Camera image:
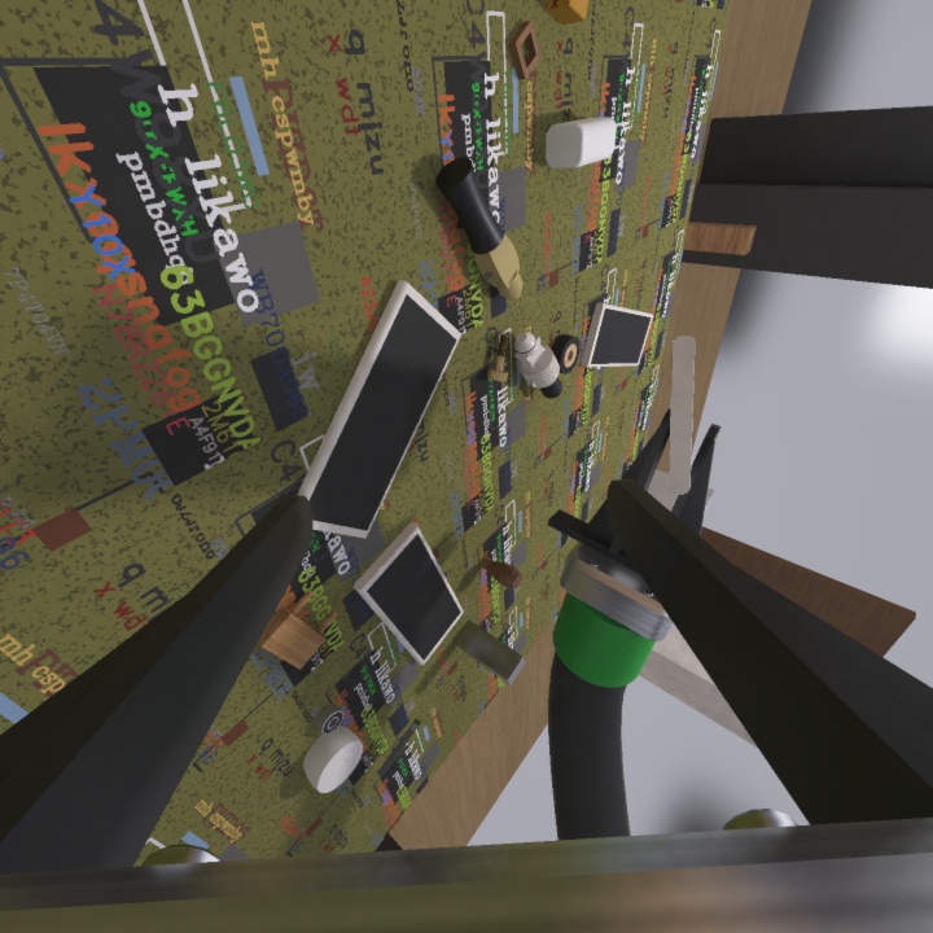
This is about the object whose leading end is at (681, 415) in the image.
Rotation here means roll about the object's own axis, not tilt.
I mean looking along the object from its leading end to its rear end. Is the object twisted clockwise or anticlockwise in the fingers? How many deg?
anticlockwise, 22°

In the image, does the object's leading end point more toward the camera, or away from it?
toward

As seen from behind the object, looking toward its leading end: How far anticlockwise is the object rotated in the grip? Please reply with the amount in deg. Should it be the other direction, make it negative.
-22
